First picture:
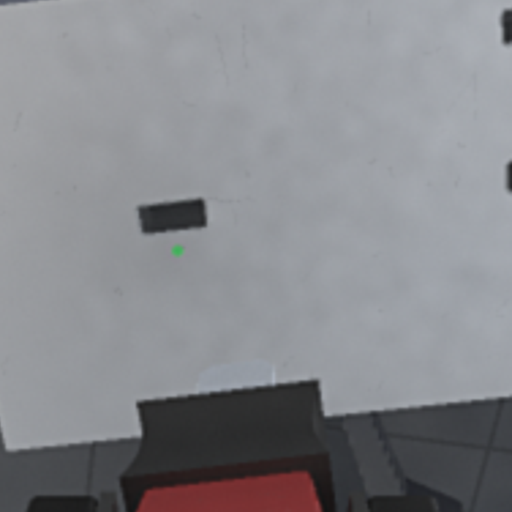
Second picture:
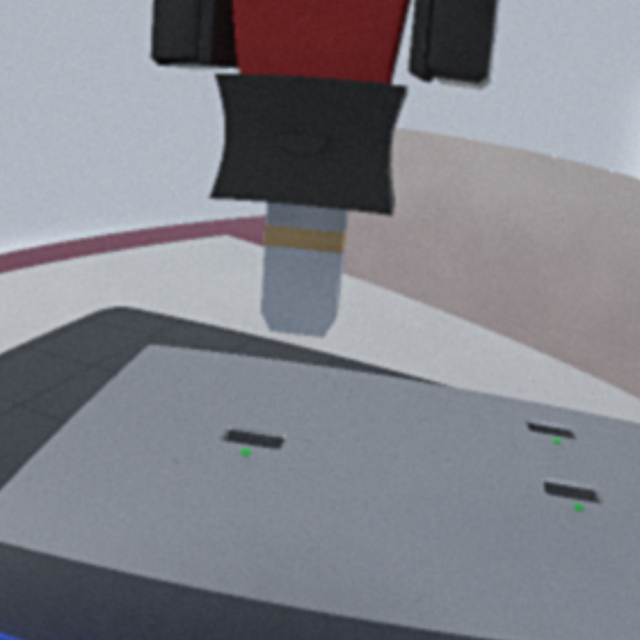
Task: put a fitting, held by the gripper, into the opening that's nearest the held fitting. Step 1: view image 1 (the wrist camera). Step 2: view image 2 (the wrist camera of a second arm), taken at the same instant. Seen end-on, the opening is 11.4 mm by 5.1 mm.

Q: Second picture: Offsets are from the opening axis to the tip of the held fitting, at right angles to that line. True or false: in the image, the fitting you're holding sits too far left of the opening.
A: False

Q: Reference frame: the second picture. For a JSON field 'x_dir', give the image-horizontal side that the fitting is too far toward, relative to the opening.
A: right

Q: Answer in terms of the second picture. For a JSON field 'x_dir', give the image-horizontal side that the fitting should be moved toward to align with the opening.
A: left

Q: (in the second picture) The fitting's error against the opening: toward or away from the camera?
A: Toward

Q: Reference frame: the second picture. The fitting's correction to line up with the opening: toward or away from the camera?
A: Away

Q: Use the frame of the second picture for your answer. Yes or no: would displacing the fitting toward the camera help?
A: No

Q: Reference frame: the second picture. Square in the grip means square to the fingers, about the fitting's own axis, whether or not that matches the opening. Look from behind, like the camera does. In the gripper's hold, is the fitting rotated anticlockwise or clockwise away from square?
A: It's rotated anticlockwise by 8 degrees.

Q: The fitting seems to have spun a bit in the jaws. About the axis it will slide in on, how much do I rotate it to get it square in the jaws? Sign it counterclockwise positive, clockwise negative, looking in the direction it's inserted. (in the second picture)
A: -8°
